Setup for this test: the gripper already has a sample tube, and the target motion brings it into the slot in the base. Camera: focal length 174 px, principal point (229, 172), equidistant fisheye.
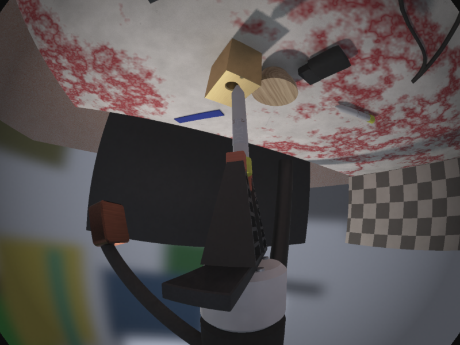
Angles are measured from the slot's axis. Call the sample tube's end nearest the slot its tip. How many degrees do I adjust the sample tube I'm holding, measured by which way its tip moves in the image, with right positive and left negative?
7°
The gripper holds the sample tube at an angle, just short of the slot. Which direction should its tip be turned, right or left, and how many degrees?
Right, 7 degrees
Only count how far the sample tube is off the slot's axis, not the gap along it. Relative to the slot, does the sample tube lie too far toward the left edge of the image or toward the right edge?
It lies too far toward the right edge.
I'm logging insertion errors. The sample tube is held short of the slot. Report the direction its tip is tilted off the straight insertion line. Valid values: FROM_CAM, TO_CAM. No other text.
FROM_CAM
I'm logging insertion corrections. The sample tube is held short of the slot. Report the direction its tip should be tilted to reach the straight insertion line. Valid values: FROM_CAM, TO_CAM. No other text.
TO_CAM
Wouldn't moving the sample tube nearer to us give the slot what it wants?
No
